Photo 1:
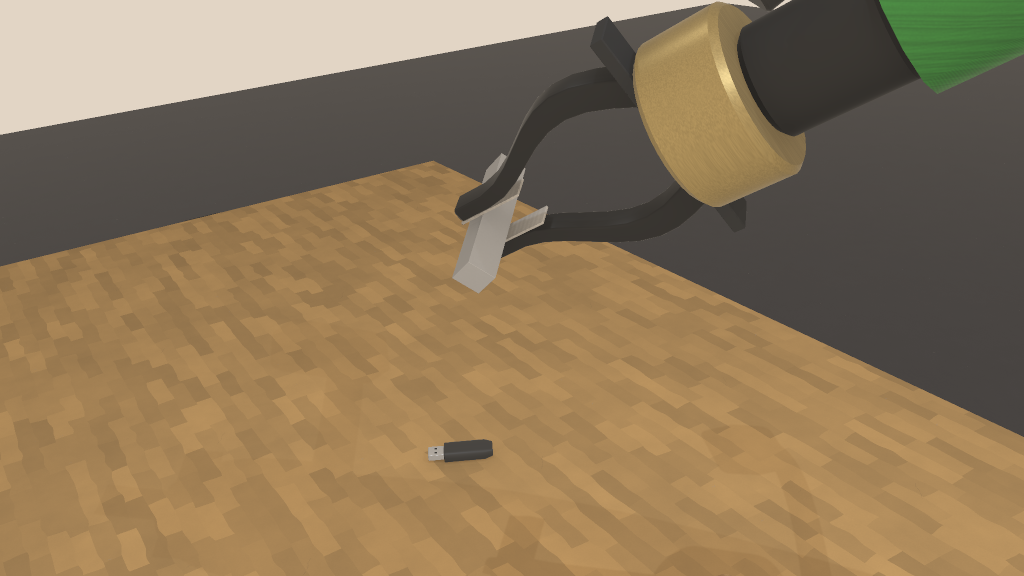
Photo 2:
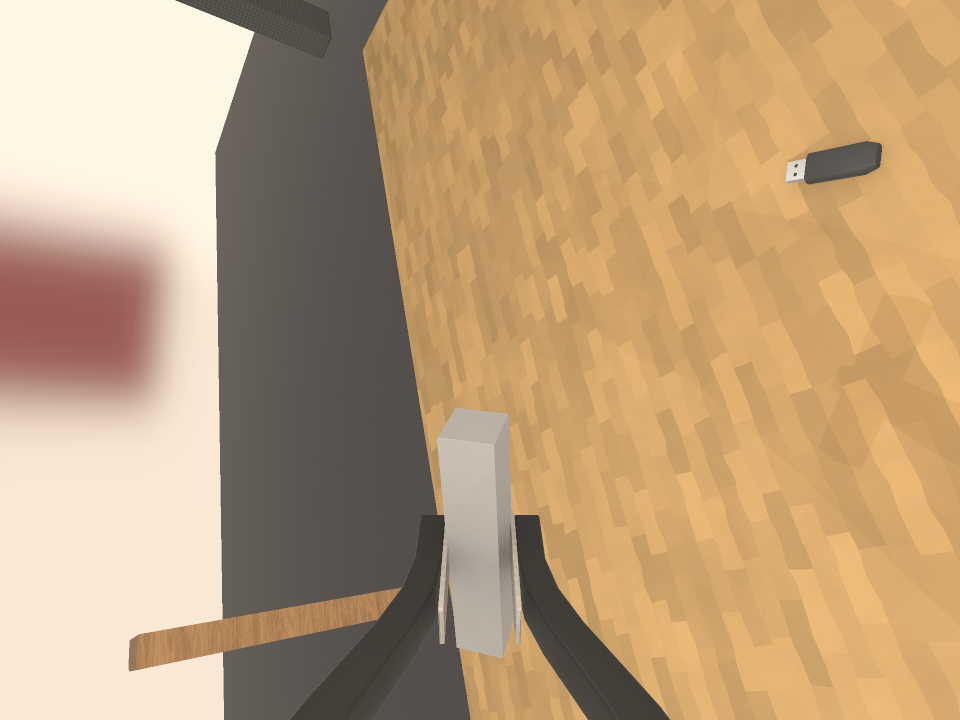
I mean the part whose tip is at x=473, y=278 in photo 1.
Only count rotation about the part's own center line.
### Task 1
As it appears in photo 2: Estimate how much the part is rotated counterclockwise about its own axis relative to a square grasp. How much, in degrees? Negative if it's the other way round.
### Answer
-16
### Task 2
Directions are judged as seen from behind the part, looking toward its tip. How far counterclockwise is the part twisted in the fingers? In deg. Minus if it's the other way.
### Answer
-16
